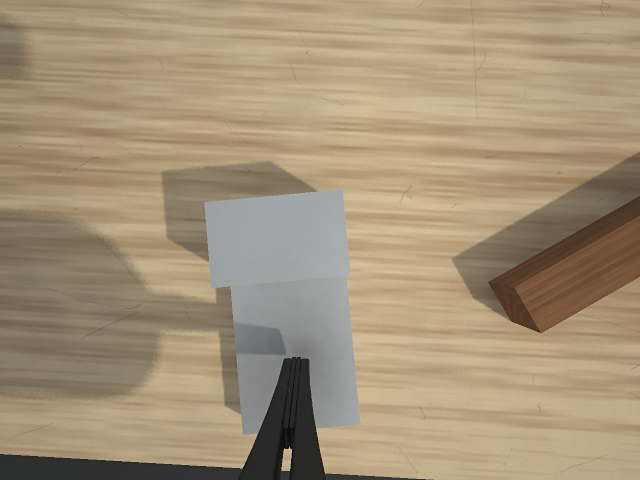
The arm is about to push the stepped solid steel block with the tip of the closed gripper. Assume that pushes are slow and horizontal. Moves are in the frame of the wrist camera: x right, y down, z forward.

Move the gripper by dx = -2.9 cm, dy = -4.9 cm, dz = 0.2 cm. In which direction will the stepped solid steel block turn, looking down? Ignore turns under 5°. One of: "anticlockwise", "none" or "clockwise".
clockwise

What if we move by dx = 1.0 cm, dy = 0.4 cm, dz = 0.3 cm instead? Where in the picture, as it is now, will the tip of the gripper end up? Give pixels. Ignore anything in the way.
(320, 373)

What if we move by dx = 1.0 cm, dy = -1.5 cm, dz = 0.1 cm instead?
(321, 328)

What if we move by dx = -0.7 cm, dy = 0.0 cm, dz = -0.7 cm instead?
(277, 373)
